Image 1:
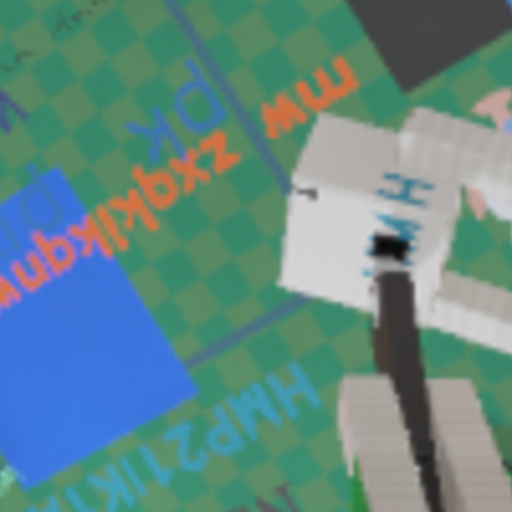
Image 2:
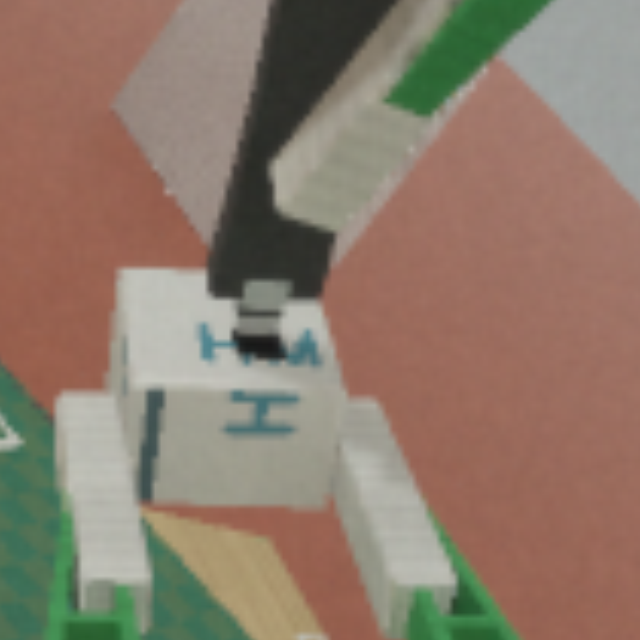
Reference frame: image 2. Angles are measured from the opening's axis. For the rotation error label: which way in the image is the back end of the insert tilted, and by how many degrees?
Right, 4°

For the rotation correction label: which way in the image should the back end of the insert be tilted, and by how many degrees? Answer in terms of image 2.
Left, 4°

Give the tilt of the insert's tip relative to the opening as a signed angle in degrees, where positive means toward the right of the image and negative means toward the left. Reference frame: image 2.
-4°

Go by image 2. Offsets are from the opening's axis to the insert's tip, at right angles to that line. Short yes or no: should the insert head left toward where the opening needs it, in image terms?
No

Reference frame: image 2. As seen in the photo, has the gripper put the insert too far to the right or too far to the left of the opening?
It has put it too far to the left.

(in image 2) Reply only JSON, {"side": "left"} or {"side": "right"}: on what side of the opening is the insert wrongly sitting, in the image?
{"side": "left"}

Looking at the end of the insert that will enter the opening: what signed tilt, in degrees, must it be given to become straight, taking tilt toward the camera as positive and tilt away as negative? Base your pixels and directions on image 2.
19°

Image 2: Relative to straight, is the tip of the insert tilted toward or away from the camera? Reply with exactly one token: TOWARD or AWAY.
AWAY

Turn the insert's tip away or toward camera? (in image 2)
toward
